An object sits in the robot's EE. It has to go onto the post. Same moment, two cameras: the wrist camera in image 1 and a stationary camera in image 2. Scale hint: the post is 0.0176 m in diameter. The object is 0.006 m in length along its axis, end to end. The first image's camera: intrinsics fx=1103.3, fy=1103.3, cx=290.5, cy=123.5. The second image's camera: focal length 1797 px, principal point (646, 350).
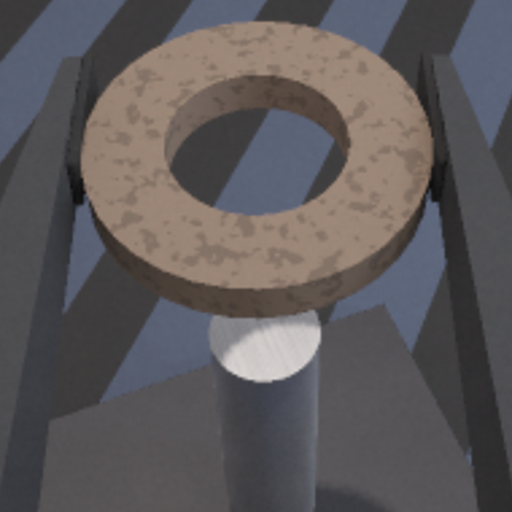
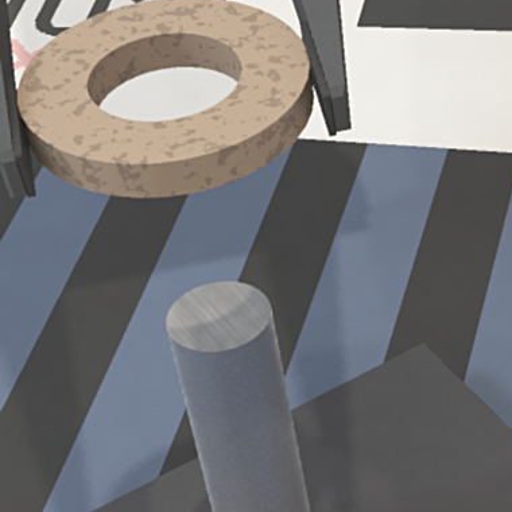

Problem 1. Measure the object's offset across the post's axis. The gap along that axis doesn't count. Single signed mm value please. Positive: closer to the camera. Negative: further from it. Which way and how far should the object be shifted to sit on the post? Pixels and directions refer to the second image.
2
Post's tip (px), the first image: (264, 331)
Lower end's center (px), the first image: (258, 174)
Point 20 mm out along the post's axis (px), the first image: (261, 257)
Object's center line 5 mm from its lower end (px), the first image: (257, 148)
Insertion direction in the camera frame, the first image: [0.00, 0.67, 0.74]
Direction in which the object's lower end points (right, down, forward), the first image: [0.00, 0.67, 0.74]
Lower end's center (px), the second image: (172, 110)
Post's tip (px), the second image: (218, 315)
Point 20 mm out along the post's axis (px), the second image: (198, 225)
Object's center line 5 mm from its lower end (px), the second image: (166, 83)
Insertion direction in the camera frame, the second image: [0.00, 0.72, 0.69]
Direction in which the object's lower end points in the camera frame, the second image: [0.00, 0.72, 0.69]
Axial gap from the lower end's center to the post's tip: 41 mm
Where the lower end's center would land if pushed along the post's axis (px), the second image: (216, 308)
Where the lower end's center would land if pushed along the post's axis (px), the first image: (265, 342)
